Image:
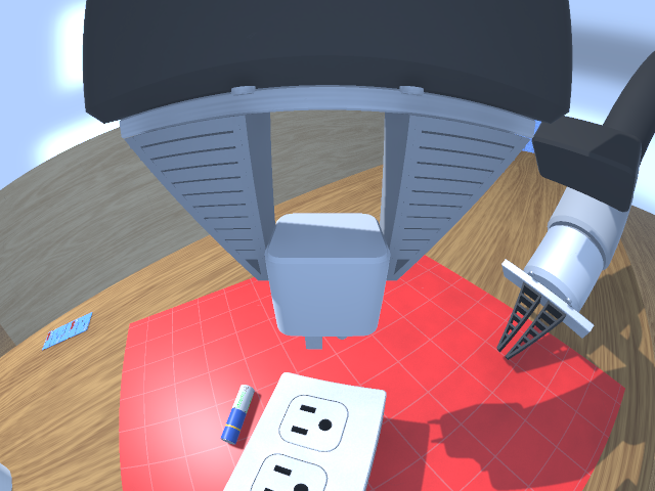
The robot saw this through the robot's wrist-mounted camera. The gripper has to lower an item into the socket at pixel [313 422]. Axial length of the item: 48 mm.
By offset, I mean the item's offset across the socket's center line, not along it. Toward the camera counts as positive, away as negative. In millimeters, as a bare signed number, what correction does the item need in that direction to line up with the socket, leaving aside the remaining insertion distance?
17.7
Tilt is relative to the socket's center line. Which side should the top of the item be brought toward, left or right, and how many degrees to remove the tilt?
Left, 6°
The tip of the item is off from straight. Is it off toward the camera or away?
away
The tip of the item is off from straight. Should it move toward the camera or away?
toward
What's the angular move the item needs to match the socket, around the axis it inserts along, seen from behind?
17 degrees clockwise
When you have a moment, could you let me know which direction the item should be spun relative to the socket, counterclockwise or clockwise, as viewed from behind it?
Clockwise
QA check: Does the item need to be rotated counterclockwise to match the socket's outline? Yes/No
No
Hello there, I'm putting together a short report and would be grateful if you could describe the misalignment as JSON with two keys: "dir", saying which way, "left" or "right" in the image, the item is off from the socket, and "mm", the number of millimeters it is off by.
{"dir": "right", "mm": 17.1}
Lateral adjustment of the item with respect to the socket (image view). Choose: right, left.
Left
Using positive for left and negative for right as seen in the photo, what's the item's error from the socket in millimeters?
-17.1 mm
